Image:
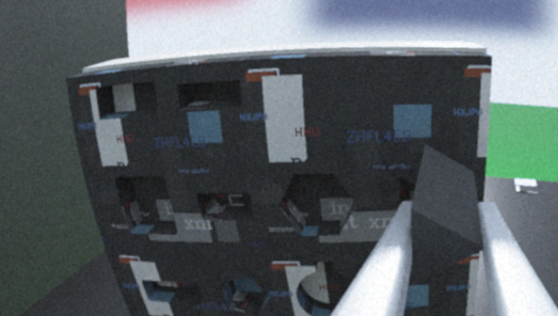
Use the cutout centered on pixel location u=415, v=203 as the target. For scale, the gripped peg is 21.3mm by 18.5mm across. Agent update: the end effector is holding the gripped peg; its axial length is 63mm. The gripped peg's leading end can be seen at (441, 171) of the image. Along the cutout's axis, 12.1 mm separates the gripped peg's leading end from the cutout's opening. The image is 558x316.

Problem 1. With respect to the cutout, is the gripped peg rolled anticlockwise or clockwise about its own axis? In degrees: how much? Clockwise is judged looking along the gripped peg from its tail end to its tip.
1° anticlockwise

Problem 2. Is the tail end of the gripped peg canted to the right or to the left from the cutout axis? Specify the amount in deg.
8° left

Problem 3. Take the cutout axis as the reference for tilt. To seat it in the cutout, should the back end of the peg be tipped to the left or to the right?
right

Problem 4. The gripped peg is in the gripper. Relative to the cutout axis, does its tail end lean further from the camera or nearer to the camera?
Nearer

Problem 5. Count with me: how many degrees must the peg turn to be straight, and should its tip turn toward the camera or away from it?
6 degrees, toward the camera.

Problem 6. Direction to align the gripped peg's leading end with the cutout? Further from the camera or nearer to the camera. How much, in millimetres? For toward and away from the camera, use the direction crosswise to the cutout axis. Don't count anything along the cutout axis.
16.0 mm further
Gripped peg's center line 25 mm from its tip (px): (439, 194)
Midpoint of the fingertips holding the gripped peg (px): (448, 208)
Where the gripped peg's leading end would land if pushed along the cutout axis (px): (437, 160)
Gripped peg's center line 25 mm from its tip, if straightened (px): (452, 198)
